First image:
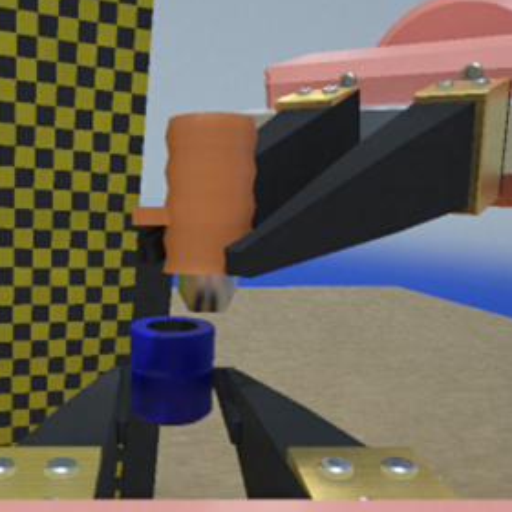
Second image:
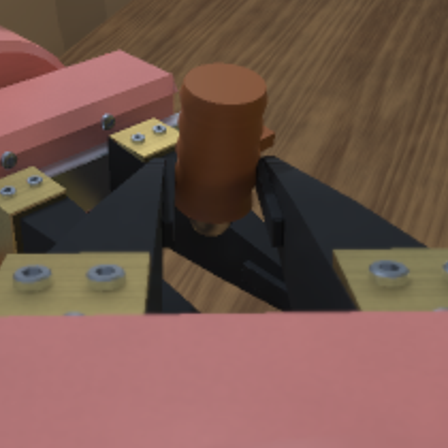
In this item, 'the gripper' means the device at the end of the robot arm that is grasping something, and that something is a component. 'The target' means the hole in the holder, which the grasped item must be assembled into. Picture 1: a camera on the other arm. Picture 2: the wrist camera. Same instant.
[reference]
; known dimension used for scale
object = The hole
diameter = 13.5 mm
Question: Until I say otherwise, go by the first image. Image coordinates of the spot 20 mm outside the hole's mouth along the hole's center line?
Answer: [173, 246]

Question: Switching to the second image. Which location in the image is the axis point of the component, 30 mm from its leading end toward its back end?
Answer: [222, 109]

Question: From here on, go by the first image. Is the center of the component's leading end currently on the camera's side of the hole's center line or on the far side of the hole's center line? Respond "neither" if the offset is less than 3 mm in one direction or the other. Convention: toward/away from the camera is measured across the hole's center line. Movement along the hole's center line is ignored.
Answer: camera's side

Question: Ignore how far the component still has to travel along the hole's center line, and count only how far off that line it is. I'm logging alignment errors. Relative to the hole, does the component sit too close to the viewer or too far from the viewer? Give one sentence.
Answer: It sits too close to the viewer.

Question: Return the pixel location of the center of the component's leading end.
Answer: [206, 311]

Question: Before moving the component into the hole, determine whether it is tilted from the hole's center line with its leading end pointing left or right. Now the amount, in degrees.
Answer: 0 deg

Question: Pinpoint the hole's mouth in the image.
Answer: [172, 325]

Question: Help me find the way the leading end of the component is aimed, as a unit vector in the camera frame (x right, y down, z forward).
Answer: [-0.01, 0.98, 0.21]

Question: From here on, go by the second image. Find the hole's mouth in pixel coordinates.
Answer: [351, 338]

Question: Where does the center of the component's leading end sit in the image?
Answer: [209, 224]

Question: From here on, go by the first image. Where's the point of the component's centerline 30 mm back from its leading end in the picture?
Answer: [210, 153]

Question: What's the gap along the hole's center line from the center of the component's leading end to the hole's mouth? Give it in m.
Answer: 0.0120 m

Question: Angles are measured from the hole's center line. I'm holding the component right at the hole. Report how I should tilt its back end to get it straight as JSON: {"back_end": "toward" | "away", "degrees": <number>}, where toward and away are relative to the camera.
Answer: {"back_end": "toward", "degrees": 7}

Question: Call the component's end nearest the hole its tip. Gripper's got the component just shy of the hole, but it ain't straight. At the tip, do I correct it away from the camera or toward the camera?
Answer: Away

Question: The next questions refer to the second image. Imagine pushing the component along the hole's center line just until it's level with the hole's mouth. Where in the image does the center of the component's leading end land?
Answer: [209, 268]

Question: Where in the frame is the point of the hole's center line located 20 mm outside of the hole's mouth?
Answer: [360, 257]

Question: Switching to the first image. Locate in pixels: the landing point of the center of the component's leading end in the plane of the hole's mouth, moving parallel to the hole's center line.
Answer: [204, 368]

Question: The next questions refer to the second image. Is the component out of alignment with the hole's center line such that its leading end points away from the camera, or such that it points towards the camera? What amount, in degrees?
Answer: away, 5 deg

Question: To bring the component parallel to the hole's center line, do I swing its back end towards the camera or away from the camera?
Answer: away
